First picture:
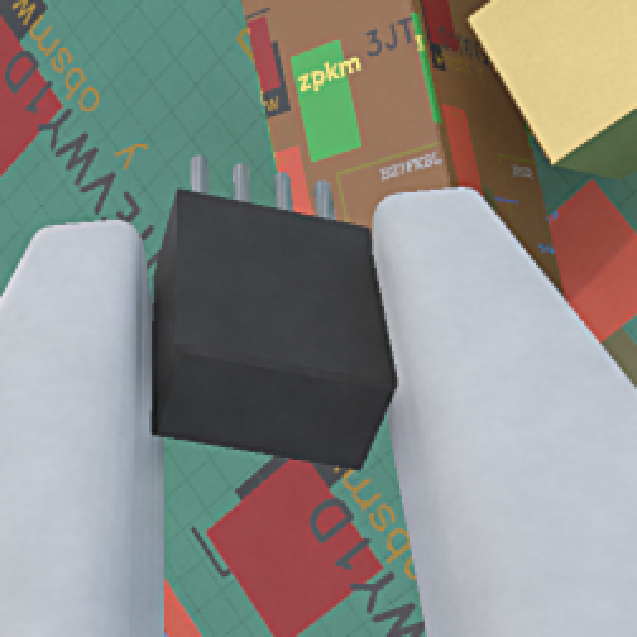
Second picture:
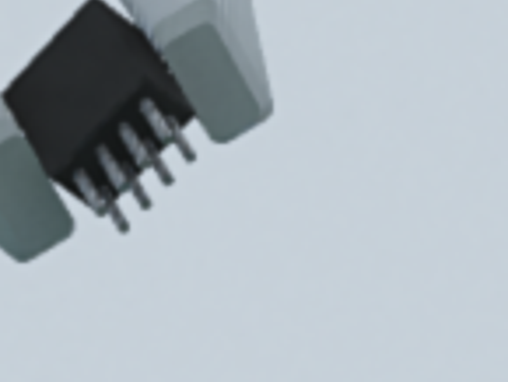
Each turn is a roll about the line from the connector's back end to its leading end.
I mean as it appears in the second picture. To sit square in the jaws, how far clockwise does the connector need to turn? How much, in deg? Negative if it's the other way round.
20
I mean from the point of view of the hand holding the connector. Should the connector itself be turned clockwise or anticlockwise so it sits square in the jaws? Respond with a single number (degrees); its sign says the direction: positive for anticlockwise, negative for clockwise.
20
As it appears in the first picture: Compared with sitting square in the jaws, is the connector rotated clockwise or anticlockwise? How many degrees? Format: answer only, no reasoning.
clockwise, 20°
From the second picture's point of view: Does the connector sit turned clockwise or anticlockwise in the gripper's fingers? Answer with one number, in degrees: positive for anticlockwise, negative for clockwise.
20
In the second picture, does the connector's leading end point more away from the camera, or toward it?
toward
